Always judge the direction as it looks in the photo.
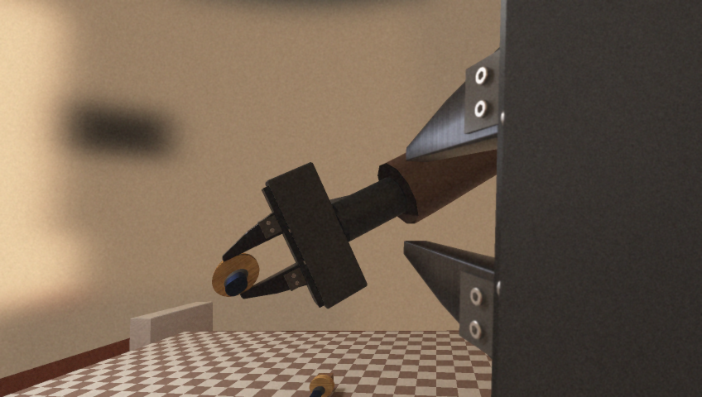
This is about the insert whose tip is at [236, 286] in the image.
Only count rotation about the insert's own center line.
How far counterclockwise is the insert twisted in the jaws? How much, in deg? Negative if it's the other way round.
+8
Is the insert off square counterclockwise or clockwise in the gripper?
counterclockwise
